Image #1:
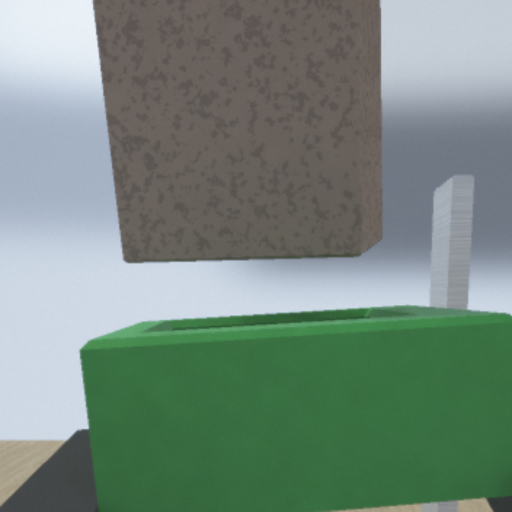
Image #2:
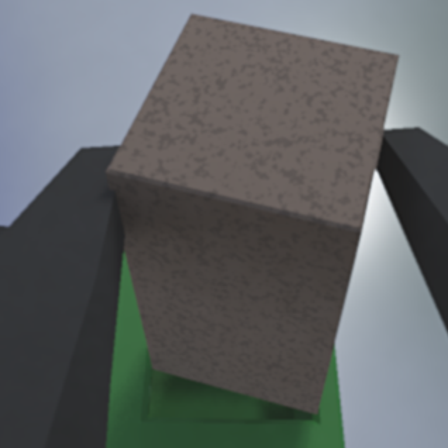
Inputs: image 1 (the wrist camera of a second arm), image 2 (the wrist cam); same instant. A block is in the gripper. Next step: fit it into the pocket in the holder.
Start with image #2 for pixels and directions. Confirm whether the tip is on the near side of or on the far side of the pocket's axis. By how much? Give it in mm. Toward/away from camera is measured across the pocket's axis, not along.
1.4 mm to the far side
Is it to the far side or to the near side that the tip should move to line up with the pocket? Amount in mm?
1.4 mm to the near side
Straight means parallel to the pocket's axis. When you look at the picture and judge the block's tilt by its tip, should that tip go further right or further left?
The tip should go further left.
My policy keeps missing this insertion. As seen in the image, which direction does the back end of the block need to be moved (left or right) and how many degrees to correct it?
Right, 7 degrees
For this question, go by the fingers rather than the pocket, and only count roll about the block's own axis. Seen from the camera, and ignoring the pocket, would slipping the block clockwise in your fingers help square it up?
No
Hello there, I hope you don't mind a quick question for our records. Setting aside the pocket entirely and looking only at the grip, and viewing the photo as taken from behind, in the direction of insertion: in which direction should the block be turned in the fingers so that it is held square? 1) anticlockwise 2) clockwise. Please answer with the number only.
1
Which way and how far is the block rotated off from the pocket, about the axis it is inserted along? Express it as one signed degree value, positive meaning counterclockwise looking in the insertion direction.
-17°
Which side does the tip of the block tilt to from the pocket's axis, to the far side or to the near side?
far side
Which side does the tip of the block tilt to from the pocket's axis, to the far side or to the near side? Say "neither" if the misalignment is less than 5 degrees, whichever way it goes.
neither
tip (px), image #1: x=267, y=250
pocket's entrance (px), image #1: x=275, y=318
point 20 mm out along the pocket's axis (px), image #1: x=266, y=192
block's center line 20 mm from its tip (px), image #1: x=260, y=122
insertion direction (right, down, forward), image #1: [0.06, 0.98, 0.20]
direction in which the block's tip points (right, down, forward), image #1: [0.04, 0.95, 0.31]
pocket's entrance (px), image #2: x=232, y=338
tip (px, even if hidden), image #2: x=256, y=316
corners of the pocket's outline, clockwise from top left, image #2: x=159, y=266, x=303, y=273, x=313, y=418, x=147, y=415
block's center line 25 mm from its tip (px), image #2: x=258, y=258
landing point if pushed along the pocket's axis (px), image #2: x=250, y=337
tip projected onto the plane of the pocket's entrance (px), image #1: x=271, y=317
